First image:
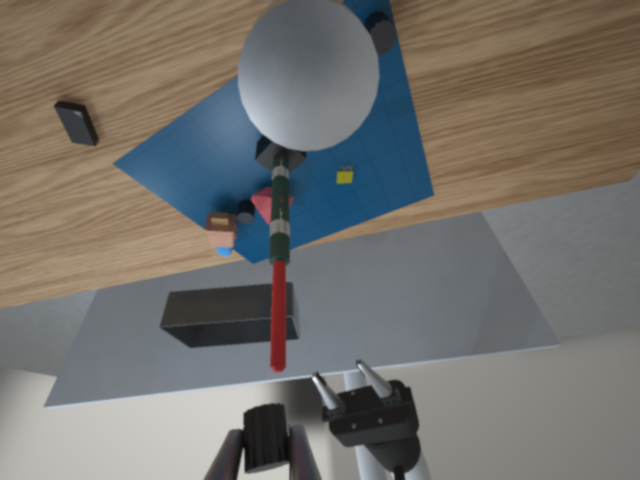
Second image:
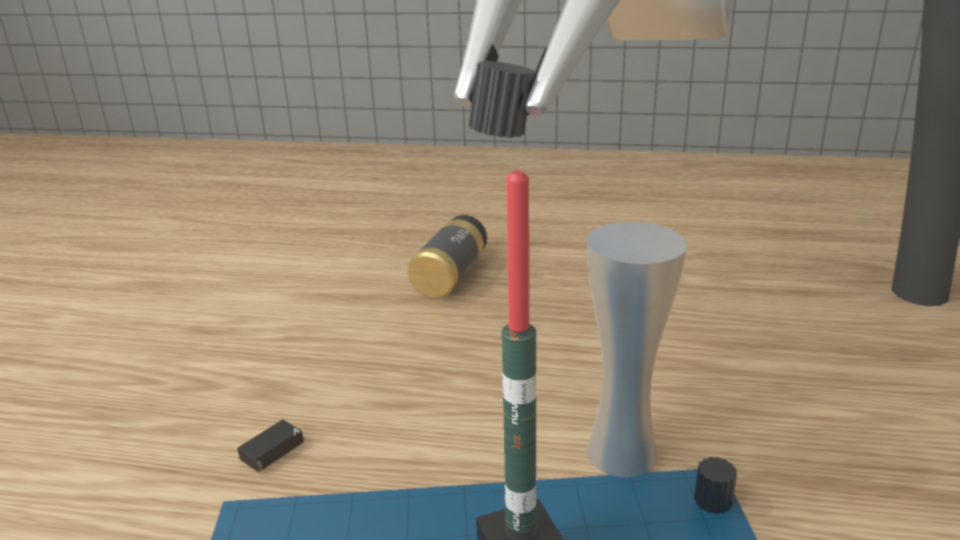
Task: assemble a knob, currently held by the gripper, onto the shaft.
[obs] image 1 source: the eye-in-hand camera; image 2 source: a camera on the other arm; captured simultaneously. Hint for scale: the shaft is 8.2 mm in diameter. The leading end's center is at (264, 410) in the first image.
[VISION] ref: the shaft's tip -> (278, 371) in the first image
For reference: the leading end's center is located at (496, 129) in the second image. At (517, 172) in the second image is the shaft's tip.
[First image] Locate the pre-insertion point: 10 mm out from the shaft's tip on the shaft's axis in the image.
(277, 394)
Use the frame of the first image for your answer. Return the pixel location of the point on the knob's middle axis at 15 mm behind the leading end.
(266, 448)
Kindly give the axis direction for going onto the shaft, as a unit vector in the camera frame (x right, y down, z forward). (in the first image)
[-0.06, -0.80, 0.60]
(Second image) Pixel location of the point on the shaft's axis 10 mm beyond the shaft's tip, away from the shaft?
(517, 145)
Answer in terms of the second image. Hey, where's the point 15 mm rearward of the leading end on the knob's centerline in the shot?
(503, 86)
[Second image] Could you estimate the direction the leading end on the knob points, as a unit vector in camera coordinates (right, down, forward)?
[-0.15, 0.90, 0.40]
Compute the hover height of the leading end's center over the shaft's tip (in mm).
16
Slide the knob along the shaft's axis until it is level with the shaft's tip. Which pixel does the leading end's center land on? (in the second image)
(497, 173)
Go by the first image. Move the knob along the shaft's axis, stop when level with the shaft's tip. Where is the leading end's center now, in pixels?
(265, 373)
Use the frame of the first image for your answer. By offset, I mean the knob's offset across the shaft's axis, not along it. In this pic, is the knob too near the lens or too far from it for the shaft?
Too far
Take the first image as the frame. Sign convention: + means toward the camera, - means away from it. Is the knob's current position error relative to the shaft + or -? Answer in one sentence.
The error is -.
